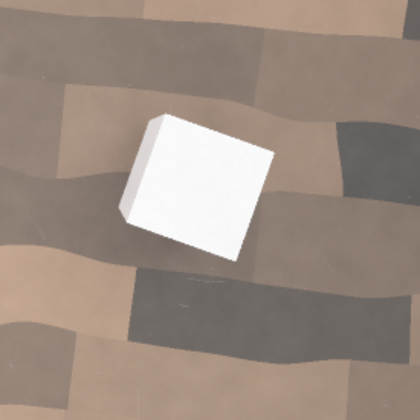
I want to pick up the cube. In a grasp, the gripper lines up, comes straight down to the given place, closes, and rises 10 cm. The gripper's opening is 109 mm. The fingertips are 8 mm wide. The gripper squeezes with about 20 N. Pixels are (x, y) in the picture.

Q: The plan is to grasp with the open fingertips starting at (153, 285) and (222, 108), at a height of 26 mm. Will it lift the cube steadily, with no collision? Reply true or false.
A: true
